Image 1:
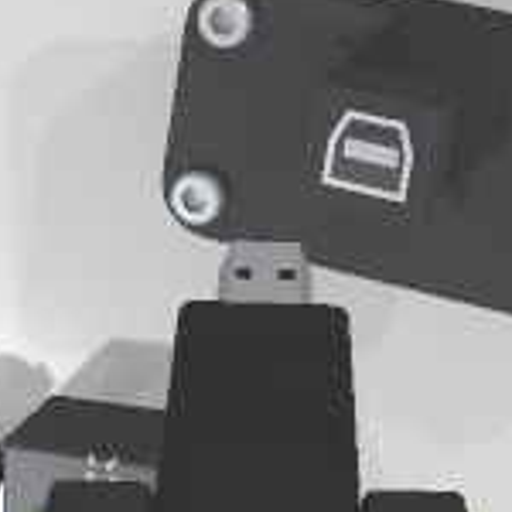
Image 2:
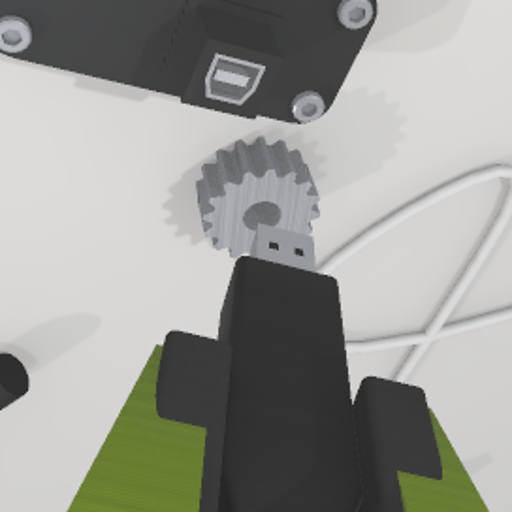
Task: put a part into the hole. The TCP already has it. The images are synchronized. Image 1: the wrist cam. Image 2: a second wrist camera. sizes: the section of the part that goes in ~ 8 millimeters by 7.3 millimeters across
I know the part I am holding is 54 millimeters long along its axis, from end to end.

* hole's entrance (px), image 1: [369, 154]
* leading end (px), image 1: [265, 277]
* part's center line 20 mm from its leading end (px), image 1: [260, 413]
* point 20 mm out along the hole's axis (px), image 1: [328, 199]
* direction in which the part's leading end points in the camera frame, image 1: [0.00, -0.40, 0.92]
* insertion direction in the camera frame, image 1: [0.26, -0.20, 0.95]
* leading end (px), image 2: [279, 251]
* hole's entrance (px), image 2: [232, 80]
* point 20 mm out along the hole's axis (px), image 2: [251, 144]
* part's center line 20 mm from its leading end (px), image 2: [278, 333]
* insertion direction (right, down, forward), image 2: [-0.21, -0.58, 0.79]
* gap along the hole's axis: 0.046 m
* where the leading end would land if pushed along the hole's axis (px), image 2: [228, 79]
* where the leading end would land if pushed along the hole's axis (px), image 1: [375, 155]
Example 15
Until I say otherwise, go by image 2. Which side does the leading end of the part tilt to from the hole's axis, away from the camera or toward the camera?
away
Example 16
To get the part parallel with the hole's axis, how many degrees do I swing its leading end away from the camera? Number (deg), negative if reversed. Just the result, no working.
-17
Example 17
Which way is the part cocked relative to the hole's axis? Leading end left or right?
right
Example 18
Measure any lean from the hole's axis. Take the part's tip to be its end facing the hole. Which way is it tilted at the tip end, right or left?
right
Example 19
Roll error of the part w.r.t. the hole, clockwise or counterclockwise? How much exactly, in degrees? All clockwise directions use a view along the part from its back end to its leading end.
counterclockwise, 6 degrees
